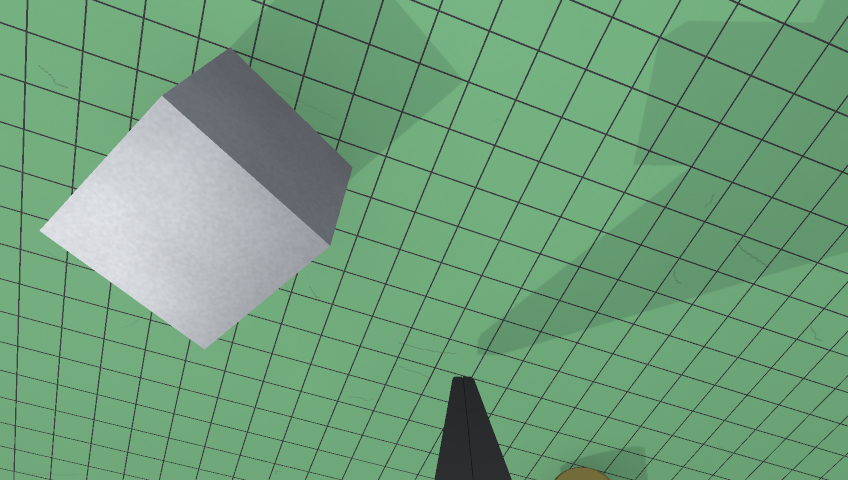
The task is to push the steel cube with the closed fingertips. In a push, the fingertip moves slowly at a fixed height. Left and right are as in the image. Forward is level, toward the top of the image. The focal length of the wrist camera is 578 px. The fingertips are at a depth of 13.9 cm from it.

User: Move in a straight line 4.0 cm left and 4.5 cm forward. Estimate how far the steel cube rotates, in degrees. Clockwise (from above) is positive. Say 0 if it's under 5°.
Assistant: 0
